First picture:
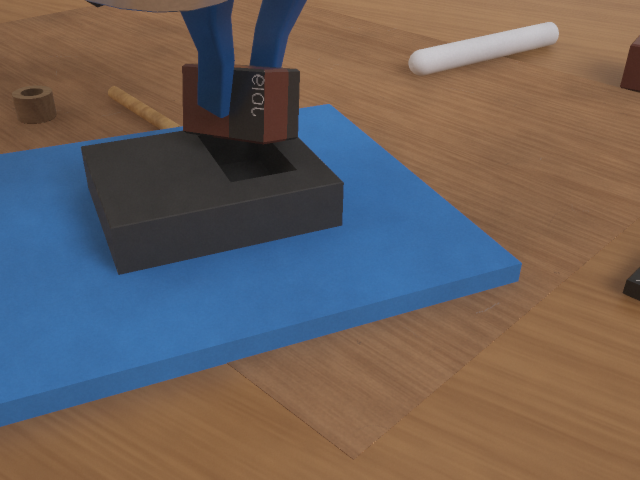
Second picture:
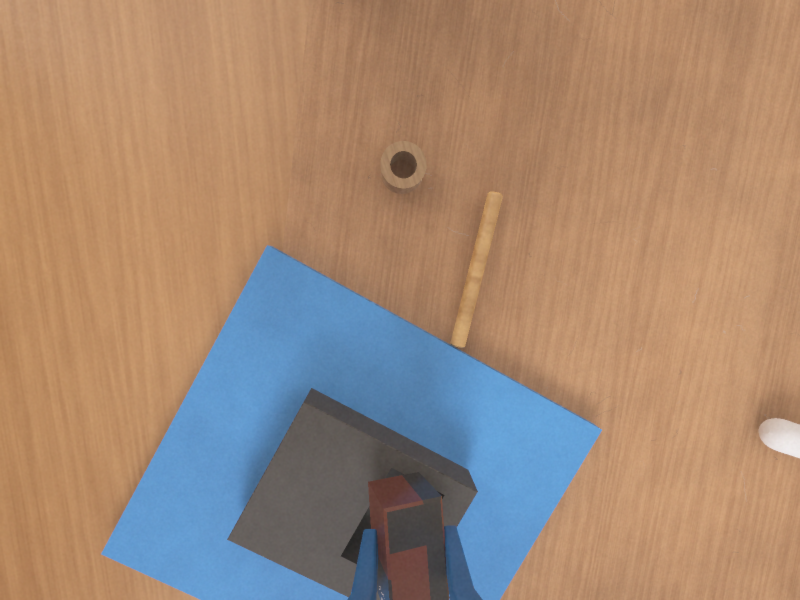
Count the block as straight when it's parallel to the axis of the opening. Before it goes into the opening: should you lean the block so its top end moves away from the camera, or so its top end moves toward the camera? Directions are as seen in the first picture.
toward
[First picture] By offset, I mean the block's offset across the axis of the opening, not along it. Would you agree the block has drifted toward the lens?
No
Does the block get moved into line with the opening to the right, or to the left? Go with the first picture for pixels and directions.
right
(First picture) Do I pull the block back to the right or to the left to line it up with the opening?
right
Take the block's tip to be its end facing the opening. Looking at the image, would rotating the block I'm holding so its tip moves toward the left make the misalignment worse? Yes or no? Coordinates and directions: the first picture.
Yes
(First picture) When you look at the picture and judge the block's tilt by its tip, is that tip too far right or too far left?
The tip is too far left.
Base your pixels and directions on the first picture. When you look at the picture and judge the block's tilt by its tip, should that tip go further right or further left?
The tip should go further right.
